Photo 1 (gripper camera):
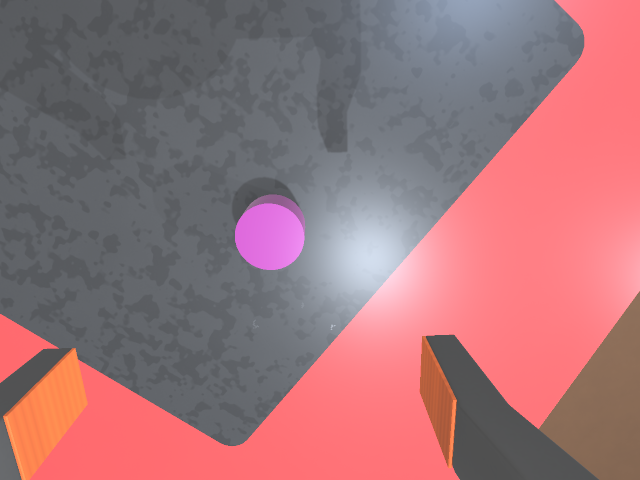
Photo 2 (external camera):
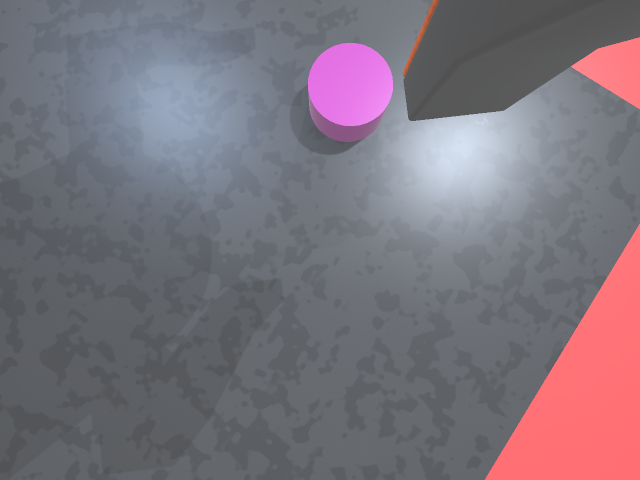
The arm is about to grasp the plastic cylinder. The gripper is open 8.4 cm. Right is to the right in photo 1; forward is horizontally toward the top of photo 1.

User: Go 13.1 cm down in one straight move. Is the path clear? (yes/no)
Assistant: no
